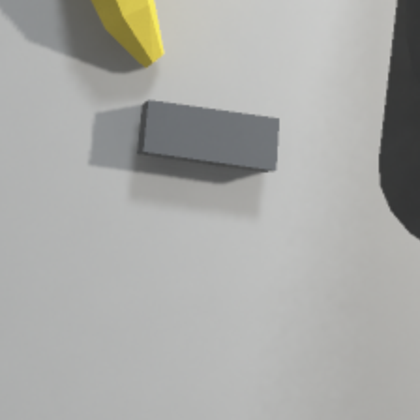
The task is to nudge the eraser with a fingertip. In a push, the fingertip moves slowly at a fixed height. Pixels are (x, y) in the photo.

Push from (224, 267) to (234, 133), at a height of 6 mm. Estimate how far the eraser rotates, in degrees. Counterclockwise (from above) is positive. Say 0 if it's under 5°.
29
